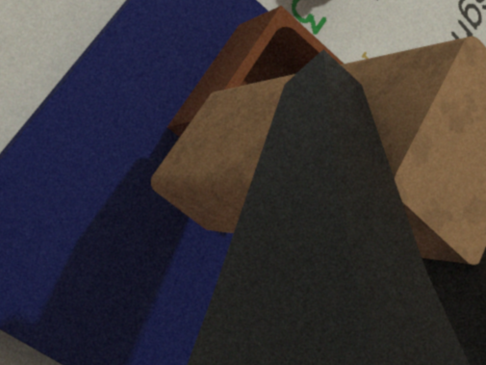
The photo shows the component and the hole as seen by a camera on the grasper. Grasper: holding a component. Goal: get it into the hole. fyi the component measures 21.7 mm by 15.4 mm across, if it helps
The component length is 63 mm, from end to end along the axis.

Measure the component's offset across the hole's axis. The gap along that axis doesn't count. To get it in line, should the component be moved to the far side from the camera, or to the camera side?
To the far side from the camera, 18.8 mm.

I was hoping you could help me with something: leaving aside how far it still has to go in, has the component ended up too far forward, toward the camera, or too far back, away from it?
forward

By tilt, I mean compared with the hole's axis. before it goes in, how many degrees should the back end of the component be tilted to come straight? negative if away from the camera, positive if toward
+2.1°

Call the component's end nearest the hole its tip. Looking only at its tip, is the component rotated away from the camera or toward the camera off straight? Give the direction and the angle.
Toward the camera, 2.1°

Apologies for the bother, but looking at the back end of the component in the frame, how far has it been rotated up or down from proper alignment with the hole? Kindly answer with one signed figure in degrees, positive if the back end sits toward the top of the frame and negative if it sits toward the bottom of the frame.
-1.9°

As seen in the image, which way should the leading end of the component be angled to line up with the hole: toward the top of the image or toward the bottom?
bottom

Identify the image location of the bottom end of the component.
(213, 159)

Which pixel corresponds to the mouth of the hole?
(286, 94)

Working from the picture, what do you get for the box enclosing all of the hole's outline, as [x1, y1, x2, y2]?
[219, 19, 345, 172]

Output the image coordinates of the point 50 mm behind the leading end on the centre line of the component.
(397, 150)

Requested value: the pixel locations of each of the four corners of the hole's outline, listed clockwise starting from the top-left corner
(283, 19), (345, 76), (289, 172), (219, 116)

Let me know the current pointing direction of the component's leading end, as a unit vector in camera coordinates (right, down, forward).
[-0.60, 0.12, 0.79]

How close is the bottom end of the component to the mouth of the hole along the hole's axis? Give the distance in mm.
2.0 mm

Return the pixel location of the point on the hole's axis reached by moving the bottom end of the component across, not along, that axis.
(291, 93)

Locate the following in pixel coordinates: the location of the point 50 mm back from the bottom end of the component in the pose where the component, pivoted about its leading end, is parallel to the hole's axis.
(384, 140)

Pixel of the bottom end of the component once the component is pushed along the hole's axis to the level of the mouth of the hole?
(209, 160)
